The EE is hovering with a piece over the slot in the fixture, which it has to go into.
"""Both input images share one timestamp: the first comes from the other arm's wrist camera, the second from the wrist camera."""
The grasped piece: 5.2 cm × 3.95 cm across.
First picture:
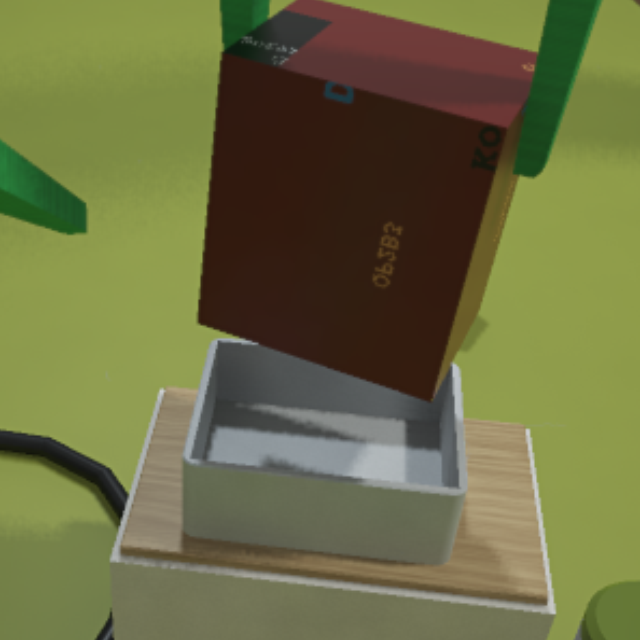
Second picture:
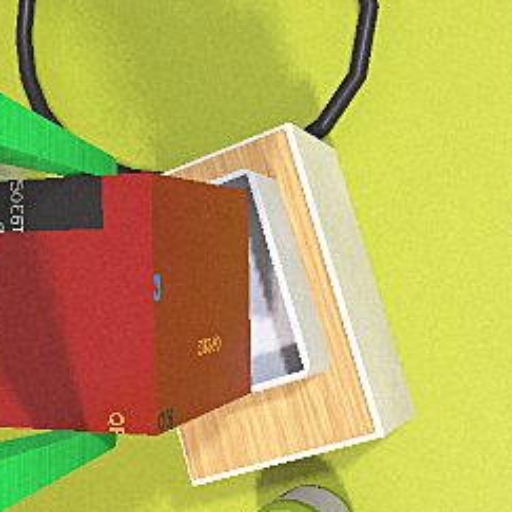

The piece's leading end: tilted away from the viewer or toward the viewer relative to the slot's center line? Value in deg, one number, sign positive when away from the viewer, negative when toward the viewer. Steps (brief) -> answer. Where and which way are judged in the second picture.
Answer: If it were straight, the piece would be seen about 25° from end-on
It's seen about 24° from end-on
Its back end leans 25 - 24 = 1° toward the viewer, so its leading end points away from the viewer
=> 1

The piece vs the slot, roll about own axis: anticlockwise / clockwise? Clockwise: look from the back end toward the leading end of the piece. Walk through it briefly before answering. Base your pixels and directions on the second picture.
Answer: Across its leading end, its midline runs from (177, 193) to (181, 390)
Matched to the slot, that would run from (150, 199) to (208, 386)
So it's rolled about 17° clockwise
=> clockwise

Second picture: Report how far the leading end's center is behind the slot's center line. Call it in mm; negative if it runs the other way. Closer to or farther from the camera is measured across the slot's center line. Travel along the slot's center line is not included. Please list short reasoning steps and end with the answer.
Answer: The second picture: leading end at (179, 292), slot at (204, 294)
The first picture: leading end at (342, 316), slot at (329, 408)
Let g be the gap along the axis, d the offset away from the second picture's camera, and s the offset downward in the second picture
s ≈ -0.5 mm
In the second picture it looks 6.7 mm out along the axis: 0.4 g + 0.92 d = 6.7
In the first picture it looks 20.3 mm out along the axis: 0.79 g - 0.58 d - 0.18 s = 20.3
Solving: g = 23.4 mm, d = -2.9 mm
=> -2.9

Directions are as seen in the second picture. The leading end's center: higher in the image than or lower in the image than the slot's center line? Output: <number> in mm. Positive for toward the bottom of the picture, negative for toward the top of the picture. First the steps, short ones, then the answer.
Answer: Leading end at (179, 292), slot at (204, 294)
Gap along the axis ≈ 23.4 mm
Pushed straight in, it lands at (213, 293)
Its miss has a component of 1.8 px toward the top of the picture
Scale that way ≈ 3.46 px/mm
Offset = 1.8 / 3.46 = 0.5 mm
=> -0.5
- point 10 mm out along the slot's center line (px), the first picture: (333, 373)
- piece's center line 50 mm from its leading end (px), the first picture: (386, 93)
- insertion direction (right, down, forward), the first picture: [-0.04, 0.76, 0.65]
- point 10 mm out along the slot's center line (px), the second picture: (190, 294)
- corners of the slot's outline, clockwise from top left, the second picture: (112, 225), (246, 173), (304, 370), (163, 411)
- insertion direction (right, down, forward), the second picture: [0.36, 0.00, 0.93]
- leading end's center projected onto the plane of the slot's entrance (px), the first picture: (331, 401)

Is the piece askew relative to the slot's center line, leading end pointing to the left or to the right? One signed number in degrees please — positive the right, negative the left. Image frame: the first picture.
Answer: -3
